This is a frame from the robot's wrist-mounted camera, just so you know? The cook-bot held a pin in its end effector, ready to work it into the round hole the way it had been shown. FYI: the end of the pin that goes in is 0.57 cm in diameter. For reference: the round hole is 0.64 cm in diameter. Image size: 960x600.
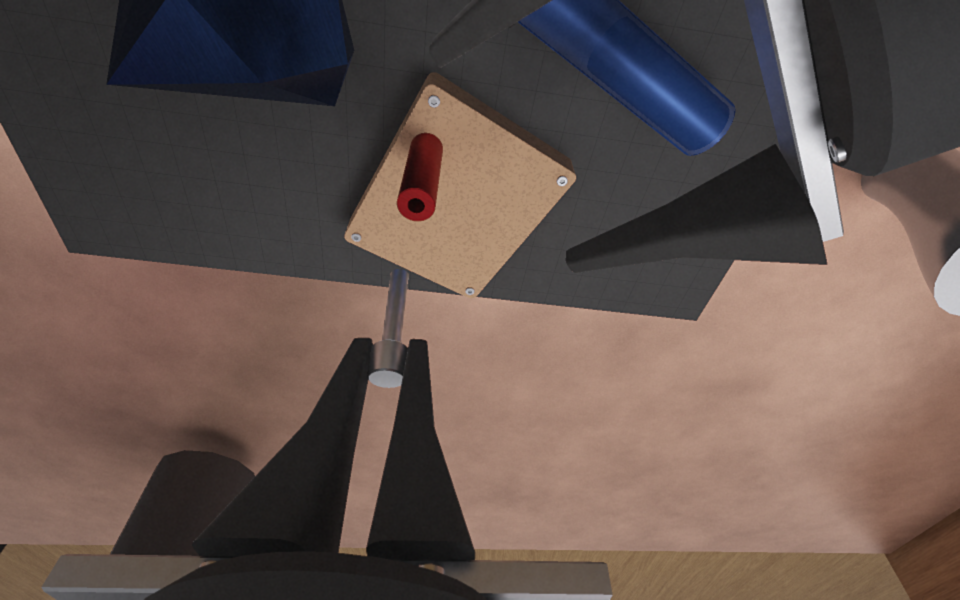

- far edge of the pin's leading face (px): (398, 279)

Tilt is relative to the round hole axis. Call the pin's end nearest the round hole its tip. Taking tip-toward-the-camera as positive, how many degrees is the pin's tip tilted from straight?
9 degrees

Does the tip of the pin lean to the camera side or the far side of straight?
It leans to the camera side, by 9°.
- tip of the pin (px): (399, 273)
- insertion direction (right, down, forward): [0.00, -0.67, 0.74]
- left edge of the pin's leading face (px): (390, 272)
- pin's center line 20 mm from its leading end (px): (393, 325)
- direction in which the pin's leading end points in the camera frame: [-0.01, -0.79, 0.62]
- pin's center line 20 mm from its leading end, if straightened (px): (391, 317)
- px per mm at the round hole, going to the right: 2.8
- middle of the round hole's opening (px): (416, 205)
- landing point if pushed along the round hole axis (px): (410, 217)

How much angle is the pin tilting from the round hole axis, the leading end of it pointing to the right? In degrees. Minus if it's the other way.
-3

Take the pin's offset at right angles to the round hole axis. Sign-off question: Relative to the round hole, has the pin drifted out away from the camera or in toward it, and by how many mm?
Out away from the camera, 5.4 mm
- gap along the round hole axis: 32.9 mm
